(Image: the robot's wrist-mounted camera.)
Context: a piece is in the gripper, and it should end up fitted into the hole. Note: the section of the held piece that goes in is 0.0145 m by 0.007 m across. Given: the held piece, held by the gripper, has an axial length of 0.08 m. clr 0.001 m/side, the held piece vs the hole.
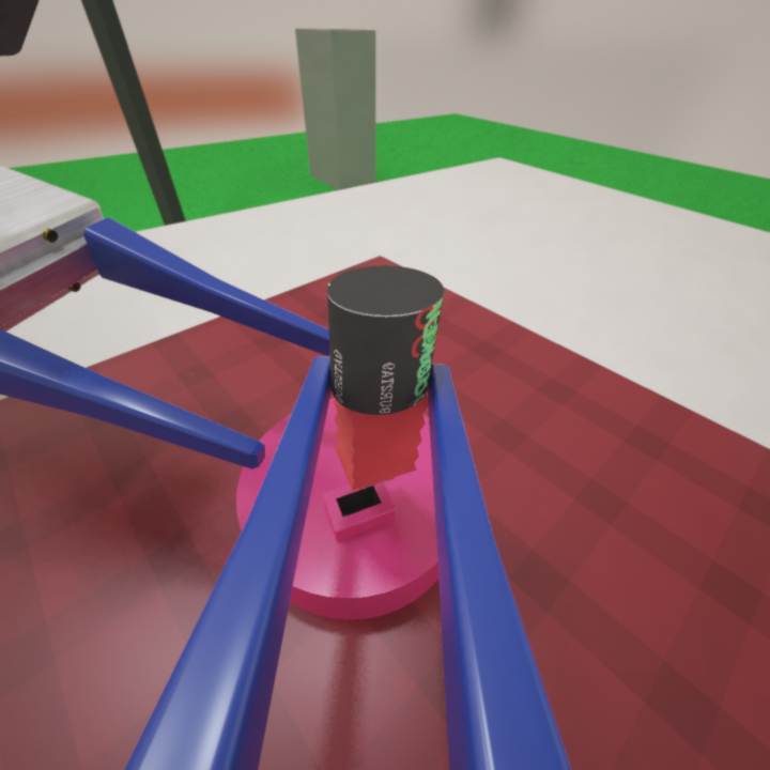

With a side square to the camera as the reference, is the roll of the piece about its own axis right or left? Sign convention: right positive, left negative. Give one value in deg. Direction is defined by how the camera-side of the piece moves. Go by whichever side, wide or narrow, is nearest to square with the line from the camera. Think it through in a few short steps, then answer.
Across its tip, its midline runs from (357,482) to (390,472)
Square to the camera, that would run from (356,476) to (391,478)
So it's rolled about 25° right
So: 25
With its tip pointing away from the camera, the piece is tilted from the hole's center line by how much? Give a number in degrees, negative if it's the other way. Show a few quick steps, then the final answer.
If it were straight, the piece would be seen about 34° from end-on
It's seen about 35° from end-on
Its rear end leans 35 - 34 = 1° away from the camera, so its tip points towards the camera
So: -1
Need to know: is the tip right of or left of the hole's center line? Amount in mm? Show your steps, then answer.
Tip at (373,477), hole at (358,500)
Gap along the axis ≈ 12.0 mm
Pushed straight in, it lands at (374,493)
Its miss has a component of 15.6 px right
Scale that way ≈ 2.46 px/mm
Offset = 15.6 / 2.46 = 6.3 mm
So: right, 6.3 mm
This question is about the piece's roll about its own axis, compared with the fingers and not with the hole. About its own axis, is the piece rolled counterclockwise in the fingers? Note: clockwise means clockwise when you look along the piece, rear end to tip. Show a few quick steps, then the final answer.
Across its tip, its midline runs from (357,482) to (390,472)
Square in the fingers, that would run from (356,476) to (391,478)
So it's rolled about 25° counterclockwise
So: yes
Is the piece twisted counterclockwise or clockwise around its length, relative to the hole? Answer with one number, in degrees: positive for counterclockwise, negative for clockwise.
-1
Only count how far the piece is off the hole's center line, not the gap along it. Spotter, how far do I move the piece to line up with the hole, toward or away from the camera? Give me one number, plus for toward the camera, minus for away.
+2.8 mm
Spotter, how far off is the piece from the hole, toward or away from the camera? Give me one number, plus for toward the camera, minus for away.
-2.8 mm
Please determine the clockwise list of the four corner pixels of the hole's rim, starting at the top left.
(335,498), (373,485), (381,503), (342,517)
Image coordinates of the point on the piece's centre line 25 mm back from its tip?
(376,434)
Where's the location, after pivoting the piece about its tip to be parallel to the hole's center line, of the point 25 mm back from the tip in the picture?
(373,436)
